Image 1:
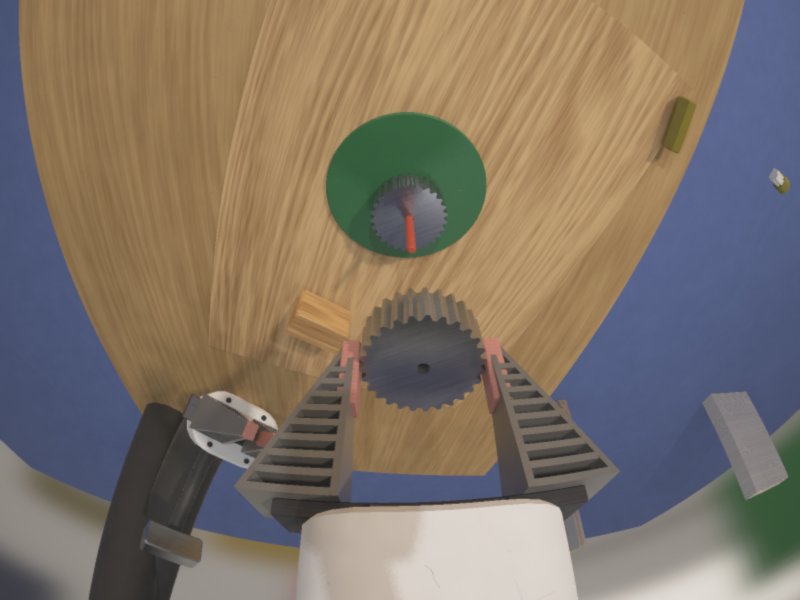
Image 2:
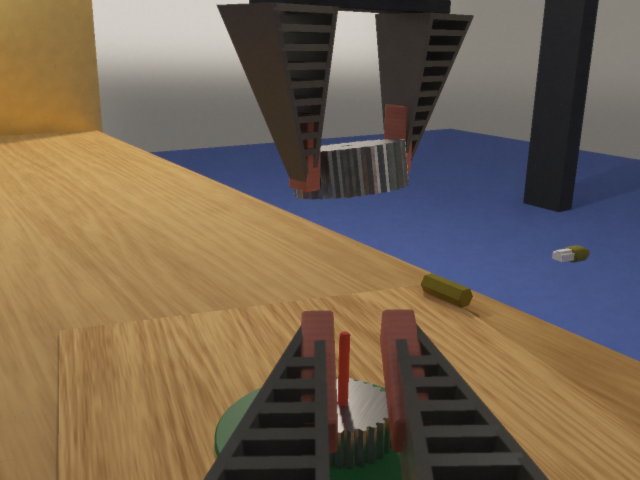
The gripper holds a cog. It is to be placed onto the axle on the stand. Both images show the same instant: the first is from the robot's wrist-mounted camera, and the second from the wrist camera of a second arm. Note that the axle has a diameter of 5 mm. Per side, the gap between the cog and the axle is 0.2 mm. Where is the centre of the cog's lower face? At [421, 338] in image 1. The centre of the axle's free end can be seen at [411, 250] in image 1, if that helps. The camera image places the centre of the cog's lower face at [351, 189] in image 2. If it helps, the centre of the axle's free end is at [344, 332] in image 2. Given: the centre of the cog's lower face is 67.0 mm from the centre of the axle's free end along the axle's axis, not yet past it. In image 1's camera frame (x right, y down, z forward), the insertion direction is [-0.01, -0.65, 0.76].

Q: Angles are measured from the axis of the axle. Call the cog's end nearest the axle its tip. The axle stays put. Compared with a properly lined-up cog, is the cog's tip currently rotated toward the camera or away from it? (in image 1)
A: The tip is rotated 9.3° away from the camera.

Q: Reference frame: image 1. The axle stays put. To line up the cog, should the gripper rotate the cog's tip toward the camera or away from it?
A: Rotate the tip 9.3° toward the camera.

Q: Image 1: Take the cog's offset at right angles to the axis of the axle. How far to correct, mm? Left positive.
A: 1.6 mm

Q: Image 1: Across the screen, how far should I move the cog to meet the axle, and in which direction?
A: 1.6 mm to the left
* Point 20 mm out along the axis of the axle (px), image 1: [412, 271]
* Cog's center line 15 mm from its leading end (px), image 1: [422, 361]
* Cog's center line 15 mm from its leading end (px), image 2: [348, 155]
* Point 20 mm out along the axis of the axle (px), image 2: [346, 292]
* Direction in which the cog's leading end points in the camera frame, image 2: [0.11, 0.98, 0.19]
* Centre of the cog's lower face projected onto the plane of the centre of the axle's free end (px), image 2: [347, 332]
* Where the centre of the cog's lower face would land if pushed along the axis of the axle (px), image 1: [414, 250]
